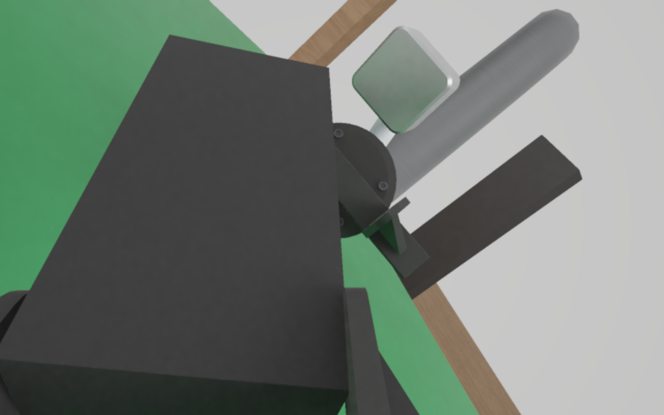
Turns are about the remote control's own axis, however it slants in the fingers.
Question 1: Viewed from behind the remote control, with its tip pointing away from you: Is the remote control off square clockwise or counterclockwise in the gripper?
clockwise
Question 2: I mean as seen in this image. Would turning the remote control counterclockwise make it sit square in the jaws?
yes
